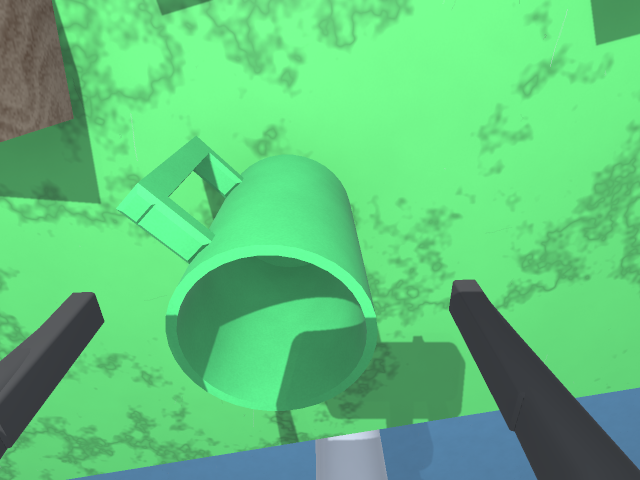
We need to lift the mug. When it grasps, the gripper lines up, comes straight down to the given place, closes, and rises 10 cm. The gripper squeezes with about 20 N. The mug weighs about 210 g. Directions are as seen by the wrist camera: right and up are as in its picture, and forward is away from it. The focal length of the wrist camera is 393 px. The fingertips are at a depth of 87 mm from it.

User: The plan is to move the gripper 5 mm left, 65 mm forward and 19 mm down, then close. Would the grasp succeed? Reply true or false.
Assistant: true

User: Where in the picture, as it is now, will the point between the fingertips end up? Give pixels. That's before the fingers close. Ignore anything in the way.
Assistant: [282, 324]
